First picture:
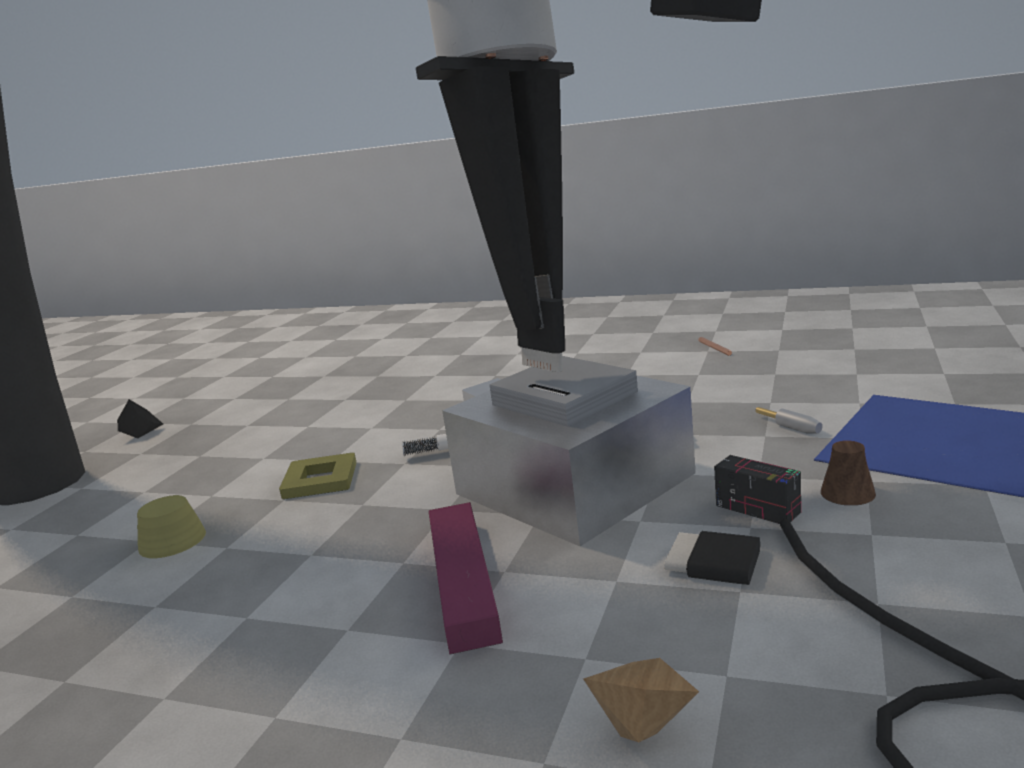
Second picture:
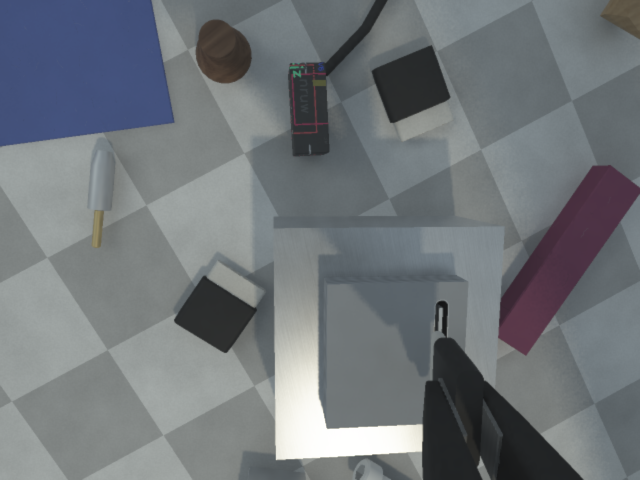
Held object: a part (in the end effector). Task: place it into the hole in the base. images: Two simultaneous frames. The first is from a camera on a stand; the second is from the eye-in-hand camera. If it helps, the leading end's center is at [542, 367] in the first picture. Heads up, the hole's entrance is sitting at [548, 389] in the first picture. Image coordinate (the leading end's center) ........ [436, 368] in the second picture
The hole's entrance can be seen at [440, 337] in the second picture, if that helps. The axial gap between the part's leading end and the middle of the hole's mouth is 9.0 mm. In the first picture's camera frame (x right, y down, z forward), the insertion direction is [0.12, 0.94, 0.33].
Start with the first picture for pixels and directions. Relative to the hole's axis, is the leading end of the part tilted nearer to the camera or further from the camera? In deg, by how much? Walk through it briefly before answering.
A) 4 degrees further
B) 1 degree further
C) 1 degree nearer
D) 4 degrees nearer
Leading end at [542, 367]
10 mm back along its center line: [541, 349]
If it were straight, that would be at [539, 349]
The difference has a component of 0.4 px further from the camera
At about 0.57 px/mm, that's 0.4 / 0.57 = 0.7 mm
Its tail end leans asin(0.7 / 10) = 4° that way, so its leading end points nearer to the camera
=> D

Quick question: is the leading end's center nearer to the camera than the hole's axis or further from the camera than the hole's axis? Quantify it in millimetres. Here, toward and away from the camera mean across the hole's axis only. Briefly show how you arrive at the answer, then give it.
The first picture: leading end at [542, 367], hole at [548, 389]
The second picture: leading end at [436, 368], hole at [440, 337]
Let g be the gap along the axis, d the offset away from the first picture's camera, and s the offset to the right in the first picture
s ≈ -2.0 mm
In the first picture it looks 11.7 mm out along the axis: 0.94 g + 0.34 d = 11.7
In the second picture it looks 9.2 mm across the axis (down is positive): 1.0 d + 0.03 s = 9.2
Solving: g = 9.1 mm, d = 9.3 mm
=> Further, 9.3 mm

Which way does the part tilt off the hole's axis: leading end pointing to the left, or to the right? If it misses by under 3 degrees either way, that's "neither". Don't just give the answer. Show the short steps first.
Leading end at [542, 367]
10 mm back along its center line: [541, 349]
If it were straight, that would be at [539, 349]
The difference has a component of 1.4 px to the right
At about 1.95 px/mm, that's 1.4 / 1.95 = 0.7 mm
Its tail end leans asin(0.7 / 10) = 4° that way, so its leading end points to the left
=> Left
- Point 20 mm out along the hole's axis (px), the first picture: [544, 352]
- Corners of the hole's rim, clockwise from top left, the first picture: [526, 386], [533, 383], [572, 393], [565, 396]
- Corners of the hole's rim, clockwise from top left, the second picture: [435, 301], [448, 300], [445, 372], [432, 372]
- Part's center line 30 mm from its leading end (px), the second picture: [461, 410]
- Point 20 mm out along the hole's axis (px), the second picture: [461, 357]
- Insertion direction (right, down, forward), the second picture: [-0.10, -0.14, 0.99]
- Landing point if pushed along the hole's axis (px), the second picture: [427, 358]
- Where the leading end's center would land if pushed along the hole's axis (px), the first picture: [544, 384]

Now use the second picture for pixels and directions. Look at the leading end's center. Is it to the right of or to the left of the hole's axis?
Left
